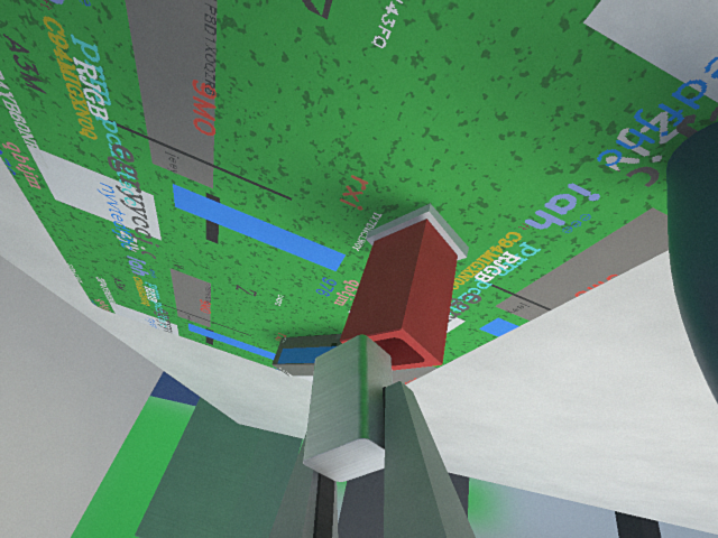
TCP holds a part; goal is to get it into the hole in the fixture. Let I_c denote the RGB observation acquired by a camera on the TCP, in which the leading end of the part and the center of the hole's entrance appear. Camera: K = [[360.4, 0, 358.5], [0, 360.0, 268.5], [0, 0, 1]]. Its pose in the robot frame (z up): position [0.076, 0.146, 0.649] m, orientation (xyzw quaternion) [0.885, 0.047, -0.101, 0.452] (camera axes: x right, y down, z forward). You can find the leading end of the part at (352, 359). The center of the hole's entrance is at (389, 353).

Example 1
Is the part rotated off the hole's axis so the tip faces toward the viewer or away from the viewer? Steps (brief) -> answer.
If it were straight, the part would be seen about 66° from end-on
It's seen about 52° from end-on
Its rear end leans 66 - 52 = 14° toward the viewer, so its tip points away from the viewer
Answer: away
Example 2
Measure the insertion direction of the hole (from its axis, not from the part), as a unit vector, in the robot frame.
[0.05, -0.05, -1.00]
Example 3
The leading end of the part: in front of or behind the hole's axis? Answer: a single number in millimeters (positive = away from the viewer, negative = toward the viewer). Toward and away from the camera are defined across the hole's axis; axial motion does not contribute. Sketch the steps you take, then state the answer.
Tip at (352, 359), hole at (389, 353)
Gap along the axis ≈ 10.4 mm
Pushed straight in, it lands at (362, 328)
Its miss has a component of 16.2 px toward the viewer
Scale that way ≈ 1.47 px/mm
Offset = 16.2 / 1.47 = 11.0 mm
Answer: -11.0
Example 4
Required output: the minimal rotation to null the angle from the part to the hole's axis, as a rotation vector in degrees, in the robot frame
[13, -15, 1]
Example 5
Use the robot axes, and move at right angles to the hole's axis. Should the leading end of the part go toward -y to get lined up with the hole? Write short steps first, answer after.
Move to the right ≈ 10.2 mm, along [1.00, -0.08, 0.05]
Move away from the viewer ≈ 11.0 mm, along [-0.09, -1.00, 0.05]
y: 10.2 × -0.08 + 11.0 × -1.0 = -11.8 mm
Answer: yes
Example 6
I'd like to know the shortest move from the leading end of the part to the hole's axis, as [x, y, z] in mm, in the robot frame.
[9.3, -11.8, 1.1]
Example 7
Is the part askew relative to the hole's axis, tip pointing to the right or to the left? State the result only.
left
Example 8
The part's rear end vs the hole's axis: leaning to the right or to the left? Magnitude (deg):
14° right
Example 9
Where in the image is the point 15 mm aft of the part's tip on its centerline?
(352, 406)
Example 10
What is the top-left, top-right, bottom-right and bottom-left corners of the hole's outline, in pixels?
(351, 345), (399, 336), (428, 361), (380, 367)
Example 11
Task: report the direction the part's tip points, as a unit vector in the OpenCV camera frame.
[0.00, -0.61, 0.79]
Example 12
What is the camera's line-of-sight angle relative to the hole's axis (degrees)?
64
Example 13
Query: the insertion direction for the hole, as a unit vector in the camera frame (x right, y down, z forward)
[0.27, -0.75, 0.61]
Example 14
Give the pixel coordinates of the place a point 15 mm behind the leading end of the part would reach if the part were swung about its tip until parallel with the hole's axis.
(336, 410)
